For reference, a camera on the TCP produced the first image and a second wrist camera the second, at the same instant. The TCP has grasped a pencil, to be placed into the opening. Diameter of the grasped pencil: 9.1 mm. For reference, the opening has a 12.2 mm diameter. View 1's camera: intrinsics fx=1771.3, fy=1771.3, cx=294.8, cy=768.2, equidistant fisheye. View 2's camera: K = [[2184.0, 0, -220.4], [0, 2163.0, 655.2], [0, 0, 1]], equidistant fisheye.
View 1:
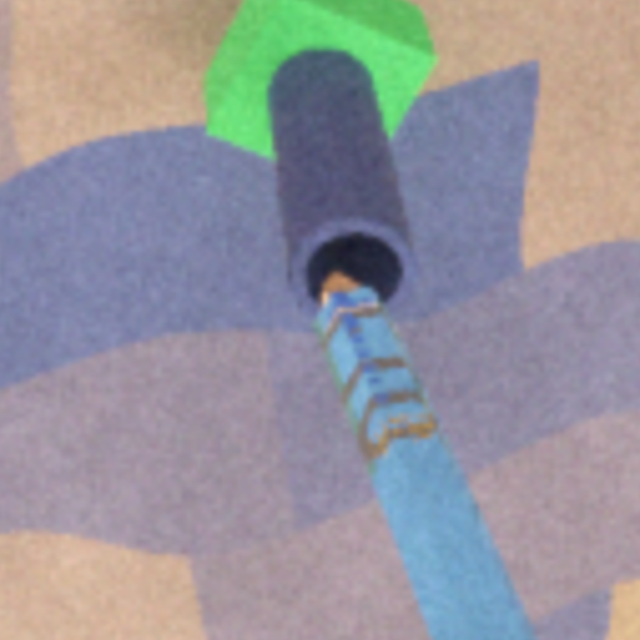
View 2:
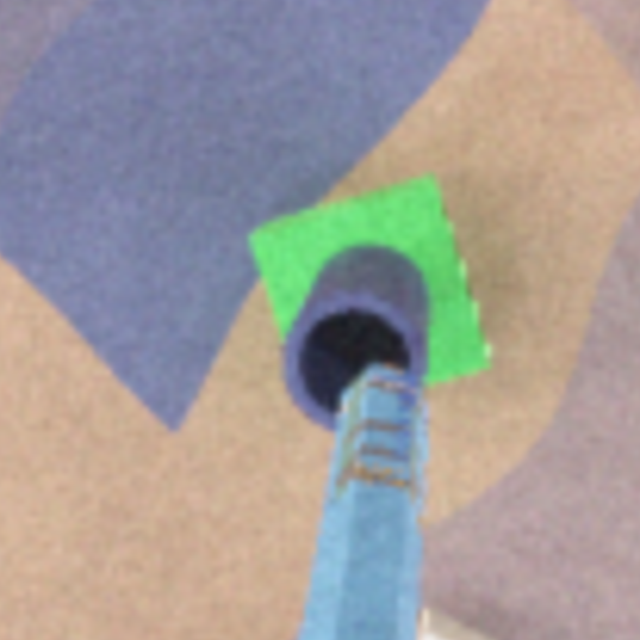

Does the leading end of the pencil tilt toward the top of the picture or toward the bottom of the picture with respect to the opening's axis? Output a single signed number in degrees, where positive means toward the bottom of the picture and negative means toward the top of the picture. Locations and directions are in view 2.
-8

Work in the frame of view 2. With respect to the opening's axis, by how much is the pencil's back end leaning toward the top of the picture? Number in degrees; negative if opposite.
-8
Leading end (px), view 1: [332, 273]
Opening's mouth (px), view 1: [353, 274]
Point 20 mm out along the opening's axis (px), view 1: [369, 366]
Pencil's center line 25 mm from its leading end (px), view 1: [374, 373]
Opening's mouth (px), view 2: [354, 364]
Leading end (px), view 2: [390, 369]
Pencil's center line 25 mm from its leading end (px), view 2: [381, 448]
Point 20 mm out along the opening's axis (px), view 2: [345, 396]
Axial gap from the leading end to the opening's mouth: 4 mm
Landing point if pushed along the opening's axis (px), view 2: [391, 364]
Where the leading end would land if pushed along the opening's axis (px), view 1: [329, 257]

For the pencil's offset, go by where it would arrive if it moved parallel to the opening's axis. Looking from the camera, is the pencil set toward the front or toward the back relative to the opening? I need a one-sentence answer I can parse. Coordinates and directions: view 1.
It is set toward the front.
